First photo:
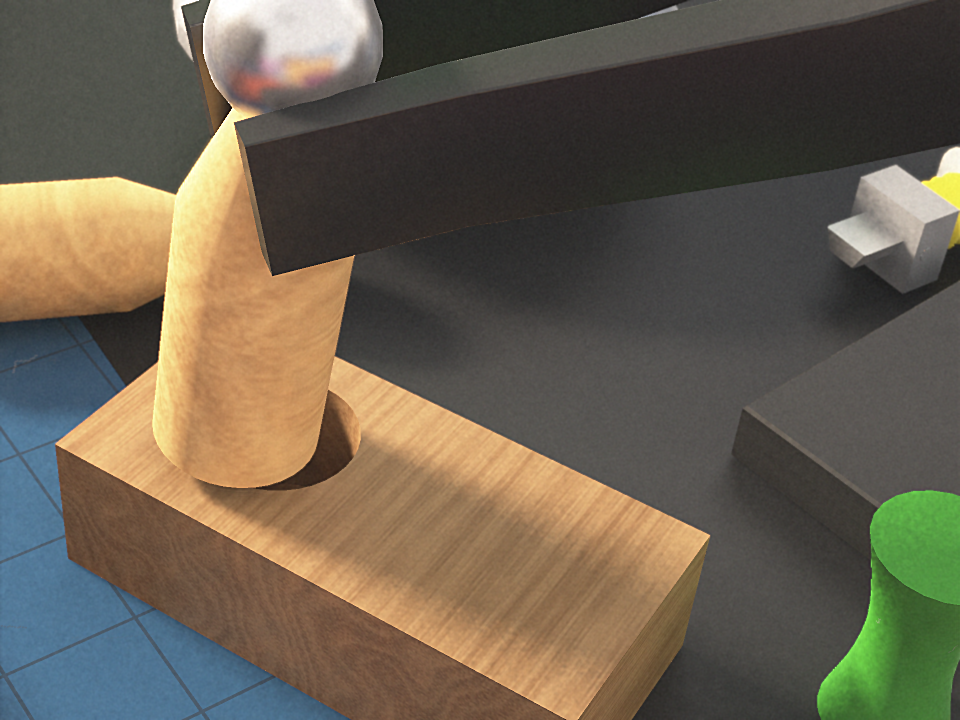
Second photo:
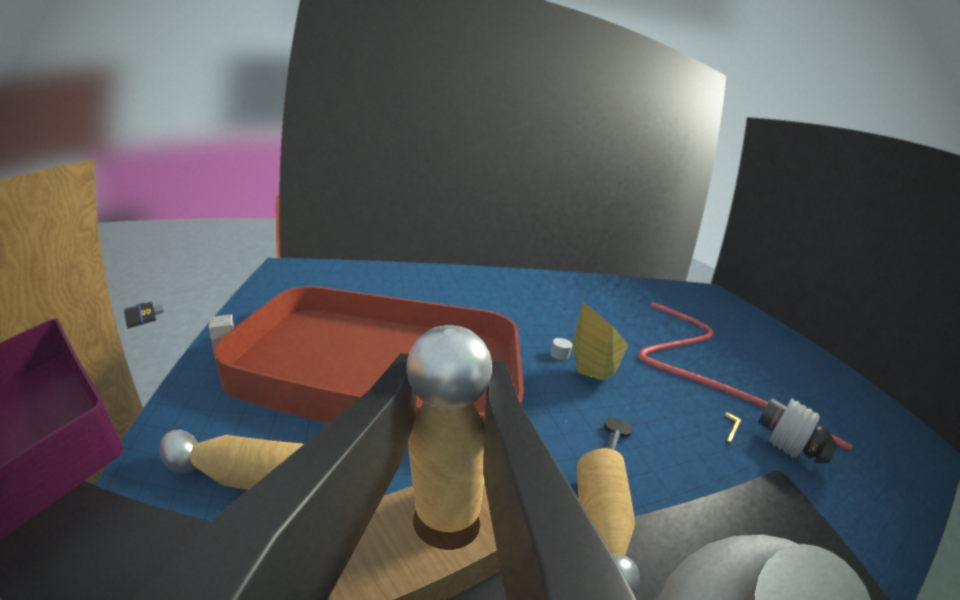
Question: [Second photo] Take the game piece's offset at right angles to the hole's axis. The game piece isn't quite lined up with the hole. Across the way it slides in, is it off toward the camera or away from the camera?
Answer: away
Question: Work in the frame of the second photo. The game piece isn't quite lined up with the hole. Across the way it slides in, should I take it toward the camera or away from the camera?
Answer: toward
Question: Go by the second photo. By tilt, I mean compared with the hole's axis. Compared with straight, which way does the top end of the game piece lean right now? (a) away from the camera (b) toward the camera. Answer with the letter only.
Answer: b
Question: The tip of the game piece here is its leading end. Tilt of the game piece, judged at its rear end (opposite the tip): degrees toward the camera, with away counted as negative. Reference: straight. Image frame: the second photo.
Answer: 6°
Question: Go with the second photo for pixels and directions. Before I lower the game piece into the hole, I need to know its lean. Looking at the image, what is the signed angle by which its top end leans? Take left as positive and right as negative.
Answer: 4°
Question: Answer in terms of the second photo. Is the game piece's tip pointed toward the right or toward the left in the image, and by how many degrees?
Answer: Toward the right, 4°
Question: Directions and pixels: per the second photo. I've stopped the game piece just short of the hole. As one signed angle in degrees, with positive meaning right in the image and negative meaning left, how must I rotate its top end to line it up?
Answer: 4°
